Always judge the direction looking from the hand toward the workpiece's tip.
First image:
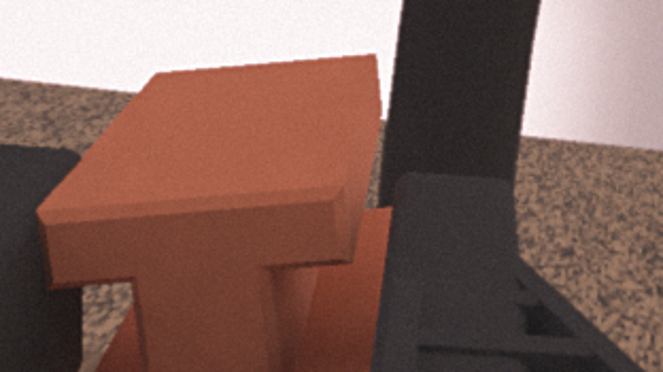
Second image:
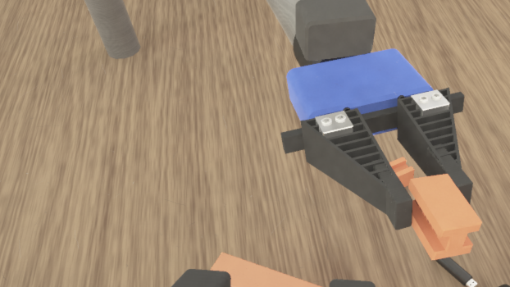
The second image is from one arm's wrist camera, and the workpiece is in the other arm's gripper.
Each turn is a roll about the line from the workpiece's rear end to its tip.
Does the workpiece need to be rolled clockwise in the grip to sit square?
yes
